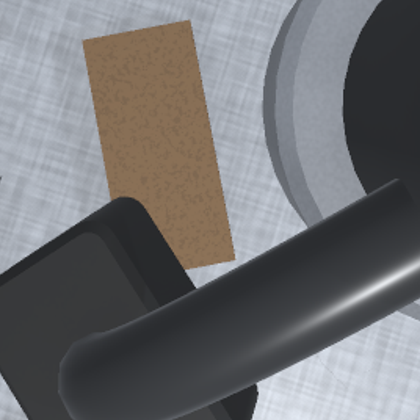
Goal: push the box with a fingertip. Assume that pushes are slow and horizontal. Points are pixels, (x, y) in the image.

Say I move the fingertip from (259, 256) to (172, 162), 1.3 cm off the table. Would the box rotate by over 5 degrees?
Yes
